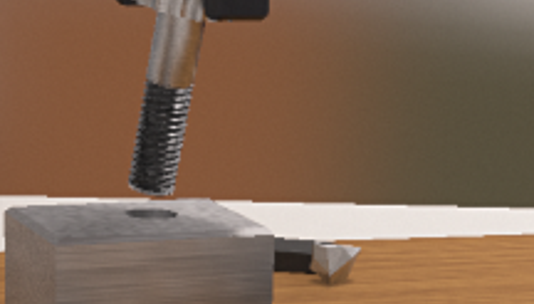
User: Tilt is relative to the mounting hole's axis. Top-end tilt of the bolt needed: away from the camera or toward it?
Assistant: The top end needs tilting 11.0° away from the camera.
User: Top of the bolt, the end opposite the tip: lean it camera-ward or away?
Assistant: Away
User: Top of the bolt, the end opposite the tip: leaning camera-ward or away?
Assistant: Camera-ward
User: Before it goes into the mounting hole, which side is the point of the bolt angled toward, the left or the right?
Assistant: It's angled toward the left.
